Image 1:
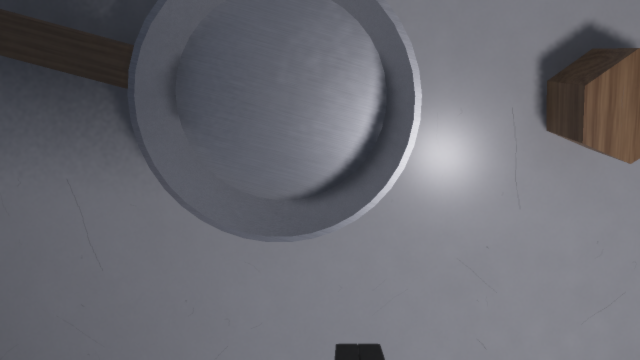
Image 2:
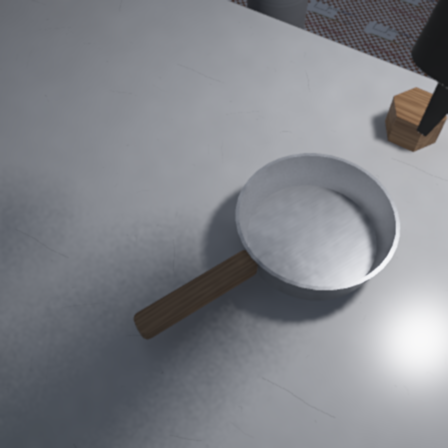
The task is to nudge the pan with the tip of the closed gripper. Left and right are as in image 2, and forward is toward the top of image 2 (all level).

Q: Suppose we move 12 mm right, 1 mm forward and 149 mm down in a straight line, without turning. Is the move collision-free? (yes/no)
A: no
